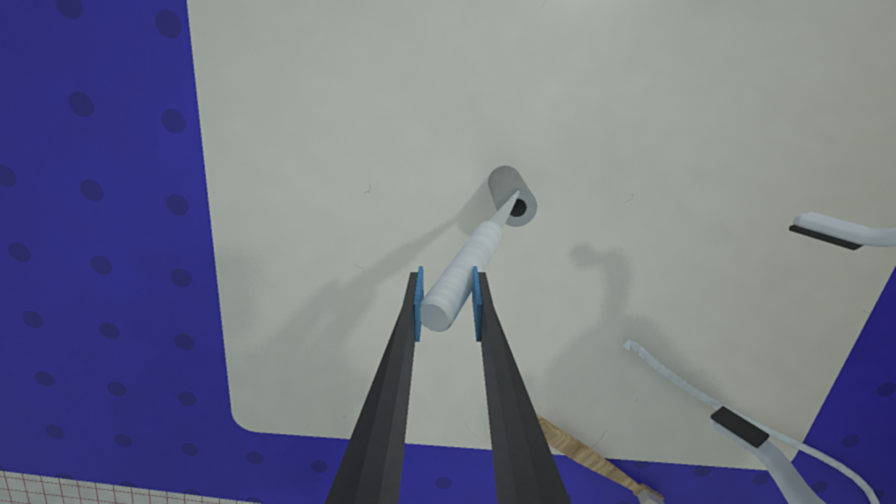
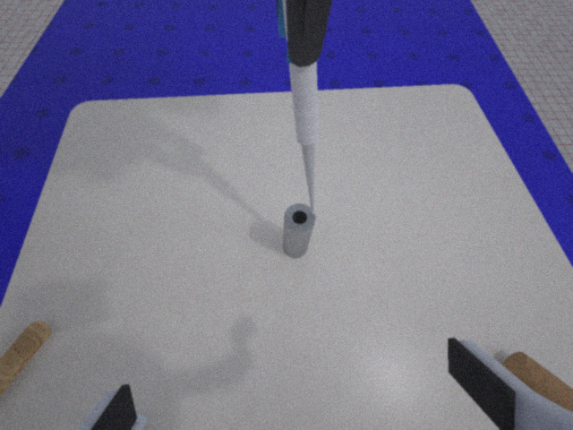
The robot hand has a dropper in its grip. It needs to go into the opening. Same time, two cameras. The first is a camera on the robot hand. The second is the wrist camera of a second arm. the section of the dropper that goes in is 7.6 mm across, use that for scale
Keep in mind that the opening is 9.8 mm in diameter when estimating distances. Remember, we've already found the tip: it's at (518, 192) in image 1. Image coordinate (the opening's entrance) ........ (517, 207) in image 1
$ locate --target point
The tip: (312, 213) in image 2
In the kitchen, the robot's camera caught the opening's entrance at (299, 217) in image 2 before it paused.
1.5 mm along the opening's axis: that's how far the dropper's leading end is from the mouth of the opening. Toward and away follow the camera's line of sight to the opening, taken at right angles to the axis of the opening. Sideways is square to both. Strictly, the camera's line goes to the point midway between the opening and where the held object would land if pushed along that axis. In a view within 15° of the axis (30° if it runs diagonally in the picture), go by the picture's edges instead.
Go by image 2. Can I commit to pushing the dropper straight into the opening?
Not yet. Swing the dropper's rear end 12° to the right and 17° toward the viewer, pivoting on its tip. Shift the dropper 7.8 mm to the left and 3.7 mm toward the viewer. Then push it straight in.
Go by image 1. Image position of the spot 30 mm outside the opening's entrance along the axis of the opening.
(526, 227)
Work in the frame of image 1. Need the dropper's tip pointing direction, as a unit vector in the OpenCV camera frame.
[0.34, -0.43, 0.83]
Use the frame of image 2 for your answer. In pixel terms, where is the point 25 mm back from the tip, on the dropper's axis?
(310, 182)
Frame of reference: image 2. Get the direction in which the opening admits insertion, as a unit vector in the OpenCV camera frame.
[-0.02, 0.44, 0.90]
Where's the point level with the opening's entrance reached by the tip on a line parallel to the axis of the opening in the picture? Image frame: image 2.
(312, 214)
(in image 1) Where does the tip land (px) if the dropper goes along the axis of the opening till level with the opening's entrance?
(517, 191)
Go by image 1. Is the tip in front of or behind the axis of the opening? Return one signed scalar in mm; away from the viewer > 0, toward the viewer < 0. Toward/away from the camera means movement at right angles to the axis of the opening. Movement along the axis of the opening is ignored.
-7.6
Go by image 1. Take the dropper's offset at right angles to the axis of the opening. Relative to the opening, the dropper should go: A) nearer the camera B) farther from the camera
B
